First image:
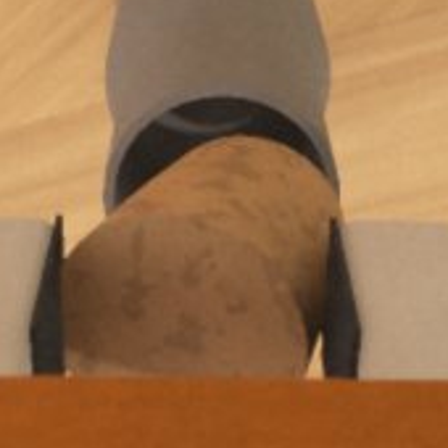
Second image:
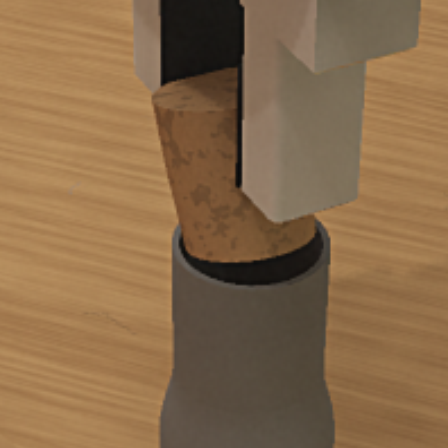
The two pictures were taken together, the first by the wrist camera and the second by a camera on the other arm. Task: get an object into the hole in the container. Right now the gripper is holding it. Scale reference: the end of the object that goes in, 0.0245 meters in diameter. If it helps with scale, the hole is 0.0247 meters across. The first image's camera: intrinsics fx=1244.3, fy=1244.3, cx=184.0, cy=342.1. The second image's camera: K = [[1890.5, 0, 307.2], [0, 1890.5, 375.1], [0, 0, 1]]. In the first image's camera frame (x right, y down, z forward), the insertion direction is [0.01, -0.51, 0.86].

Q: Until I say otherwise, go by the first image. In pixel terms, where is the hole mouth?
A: [221, 199]

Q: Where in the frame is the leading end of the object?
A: [250, 228]

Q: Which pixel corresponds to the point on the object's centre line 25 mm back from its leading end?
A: [179, 332]

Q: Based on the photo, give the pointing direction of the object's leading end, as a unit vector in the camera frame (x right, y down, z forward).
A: [0.32, -0.48, 0.82]

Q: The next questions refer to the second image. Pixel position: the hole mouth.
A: [251, 242]

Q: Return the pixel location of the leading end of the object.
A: [250, 238]

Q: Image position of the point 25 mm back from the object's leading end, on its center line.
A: [231, 94]

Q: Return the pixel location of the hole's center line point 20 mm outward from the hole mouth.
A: [253, 143]

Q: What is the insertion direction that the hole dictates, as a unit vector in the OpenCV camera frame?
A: [-0.04, 0.77, 0.64]

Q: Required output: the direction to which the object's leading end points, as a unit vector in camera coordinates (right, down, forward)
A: [0.11, 0.91, 0.40]

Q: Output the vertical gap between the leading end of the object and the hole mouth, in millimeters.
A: 3.5 mm

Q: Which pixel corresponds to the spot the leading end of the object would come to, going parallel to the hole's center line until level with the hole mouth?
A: [249, 255]

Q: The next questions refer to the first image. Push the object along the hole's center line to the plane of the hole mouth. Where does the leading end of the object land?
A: [249, 215]

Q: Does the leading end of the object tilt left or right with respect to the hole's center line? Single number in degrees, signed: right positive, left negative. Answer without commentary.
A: 18

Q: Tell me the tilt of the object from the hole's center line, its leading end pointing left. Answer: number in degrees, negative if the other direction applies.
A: -18

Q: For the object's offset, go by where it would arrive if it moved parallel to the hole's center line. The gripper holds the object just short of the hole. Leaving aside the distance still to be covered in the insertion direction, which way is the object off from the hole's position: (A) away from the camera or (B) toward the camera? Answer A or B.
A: A

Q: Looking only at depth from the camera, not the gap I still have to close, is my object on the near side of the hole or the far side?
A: It's on the far side.

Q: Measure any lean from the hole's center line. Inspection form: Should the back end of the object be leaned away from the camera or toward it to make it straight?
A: The back end should be leaned 2° away from the camera.

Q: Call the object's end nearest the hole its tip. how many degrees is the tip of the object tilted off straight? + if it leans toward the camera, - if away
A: -2°
